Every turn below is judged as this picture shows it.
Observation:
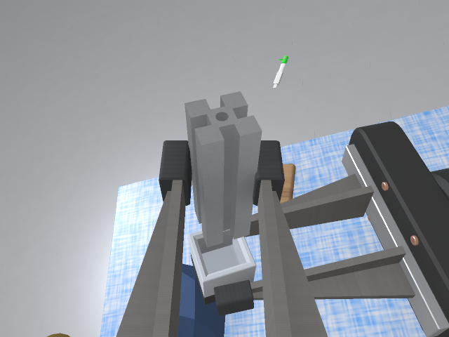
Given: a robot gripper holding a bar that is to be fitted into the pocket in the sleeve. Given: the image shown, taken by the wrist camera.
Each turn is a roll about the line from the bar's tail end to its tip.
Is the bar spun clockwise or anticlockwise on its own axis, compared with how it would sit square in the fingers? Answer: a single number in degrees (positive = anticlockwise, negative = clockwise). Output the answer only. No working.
18.1

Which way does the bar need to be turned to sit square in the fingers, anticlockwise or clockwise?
Clockwise
